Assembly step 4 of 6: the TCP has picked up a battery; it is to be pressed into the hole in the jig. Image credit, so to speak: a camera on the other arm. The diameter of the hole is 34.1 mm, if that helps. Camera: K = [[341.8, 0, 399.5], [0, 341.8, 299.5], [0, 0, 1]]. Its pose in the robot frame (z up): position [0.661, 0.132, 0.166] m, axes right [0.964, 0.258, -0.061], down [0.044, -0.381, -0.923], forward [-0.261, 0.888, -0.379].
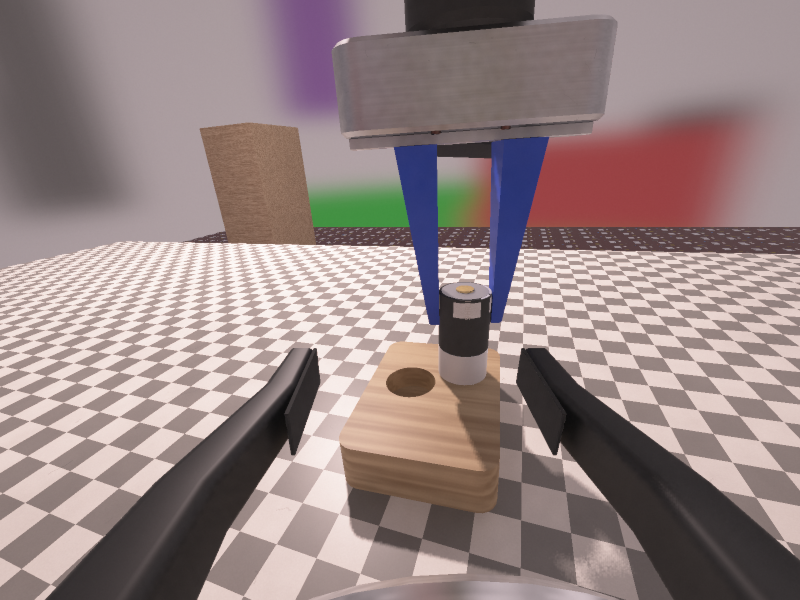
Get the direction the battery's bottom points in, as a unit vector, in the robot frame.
[-0.02, 0.00, -1.00]
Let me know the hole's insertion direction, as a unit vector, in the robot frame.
[0.00, 0.00, -1.00]
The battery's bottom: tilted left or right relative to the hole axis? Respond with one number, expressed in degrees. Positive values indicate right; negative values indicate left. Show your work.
Bottom at (462, 371)
50 mm back along its center line: (464, 306)
If it were straight, that would be at (462, 306)
The difference has a component of 1.8 px right
At about 1.57 px/mm, that's 1.8 / 1.57 = 1.1 mm
Its top leans asin(1.1 / 50) = 1° that way, so its bottom points left
Answer: -1
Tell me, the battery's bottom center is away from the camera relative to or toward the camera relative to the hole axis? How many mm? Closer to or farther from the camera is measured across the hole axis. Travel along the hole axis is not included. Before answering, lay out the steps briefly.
Bottom at (462, 371), hole at (410, 381)
Gap along the axis ≈ 1.4 mm
Pushed straight in, it lands at (462, 372)
Its miss has a component of 8.4 px away from the camera
Scale that way ≈ 0.85 px/mm
Offset = 8.4 / 0.85 = 9.9 mm
Answer: away, 9.9 mm
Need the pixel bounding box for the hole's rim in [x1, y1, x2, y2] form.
[386, 367, 435, 397]
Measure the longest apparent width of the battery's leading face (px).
48 px
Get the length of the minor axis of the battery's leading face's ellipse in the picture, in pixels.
27 px
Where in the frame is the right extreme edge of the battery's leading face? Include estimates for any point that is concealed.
(485, 371)
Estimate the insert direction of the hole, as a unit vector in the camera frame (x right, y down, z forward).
[0.06, 0.92, 0.38]
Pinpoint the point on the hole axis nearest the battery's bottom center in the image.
(410, 379)
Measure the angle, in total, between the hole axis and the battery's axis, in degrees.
1 deg
